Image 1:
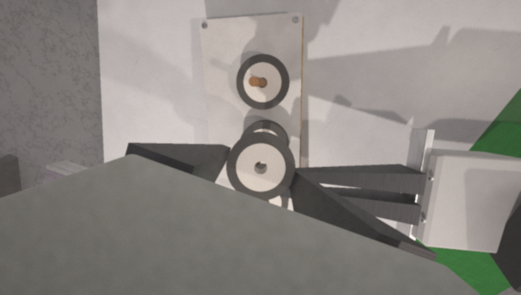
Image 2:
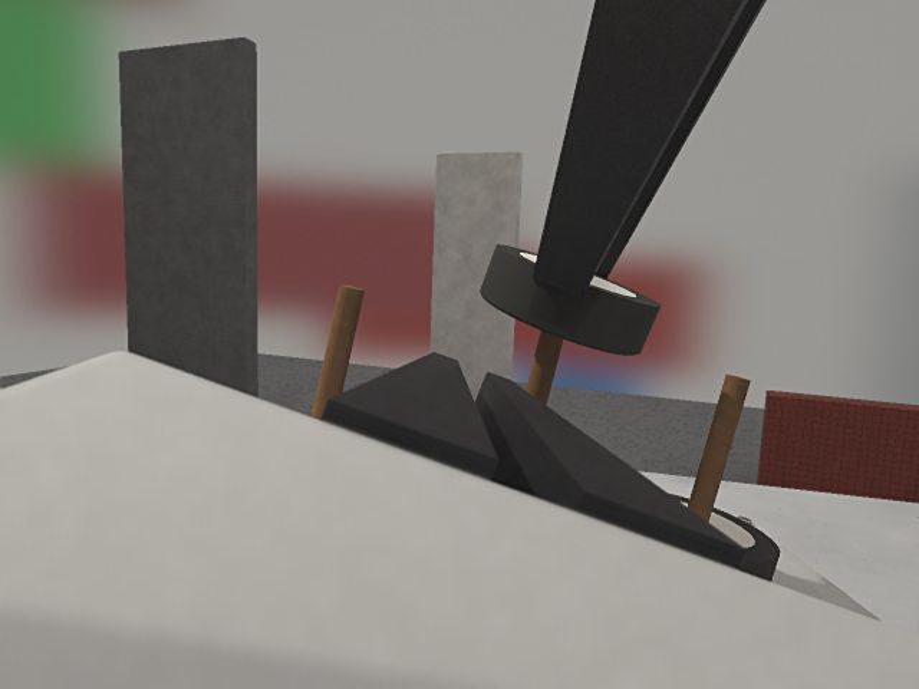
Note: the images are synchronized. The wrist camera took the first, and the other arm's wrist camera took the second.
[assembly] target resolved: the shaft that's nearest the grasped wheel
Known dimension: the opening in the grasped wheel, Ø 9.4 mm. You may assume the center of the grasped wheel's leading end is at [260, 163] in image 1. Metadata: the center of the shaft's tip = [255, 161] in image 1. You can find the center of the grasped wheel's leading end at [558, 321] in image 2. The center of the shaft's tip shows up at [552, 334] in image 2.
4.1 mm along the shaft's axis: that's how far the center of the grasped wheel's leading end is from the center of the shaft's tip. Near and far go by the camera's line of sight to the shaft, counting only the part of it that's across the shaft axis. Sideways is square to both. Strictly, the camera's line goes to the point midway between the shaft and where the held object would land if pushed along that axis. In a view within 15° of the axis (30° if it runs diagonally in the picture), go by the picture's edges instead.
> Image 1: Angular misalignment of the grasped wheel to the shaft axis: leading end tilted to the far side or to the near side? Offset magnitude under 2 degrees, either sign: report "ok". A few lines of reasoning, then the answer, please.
Leading end at [260, 163]
10 mm back along its center line: [260, 166]
If it were straight, that would be at [258, 167]
The difference has a component of 1.9 px to the near side
At about 1.3 px/mm, that's 1.9 / 1.3 = 1.5 mm
Its back end leans asin(1.5 / 10) = 9° that way, so its leading end points to the far side
Answer: far side

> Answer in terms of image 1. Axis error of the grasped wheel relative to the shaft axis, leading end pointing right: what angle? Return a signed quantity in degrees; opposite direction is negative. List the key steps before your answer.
Leading end at [260, 163]
10 mm back along its center line: [260, 166]
If it were straight, that would be at [258, 167]
The difference has a component of 1.2 px right
At about 1.39 px/mm, that's 1.2 / 1.39 = 0.9 mm
Its back end leans asin(0.9 / 10) = 5° that way, so its leading end points left
Answer: -5

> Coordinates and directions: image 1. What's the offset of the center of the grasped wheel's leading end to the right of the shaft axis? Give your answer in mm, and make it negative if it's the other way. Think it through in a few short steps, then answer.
Leading end at [260, 163], shaft at [255, 161]
Gap along the axis ≈ 4.1 mm
Pushed straight on, it lands at [261, 161]
Its miss has a component of 5.1 px right
Scale that way ≈ 1.28 px/mm
Offset = 5.1 / 1.28 = 4.0 mm
Answer: 4.0
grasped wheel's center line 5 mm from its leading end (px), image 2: [565, 305]
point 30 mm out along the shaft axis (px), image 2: [578, 233]
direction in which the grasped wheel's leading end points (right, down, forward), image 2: [-0.33, 0.91, 0.24]
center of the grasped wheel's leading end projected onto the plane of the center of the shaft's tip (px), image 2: [555, 335]
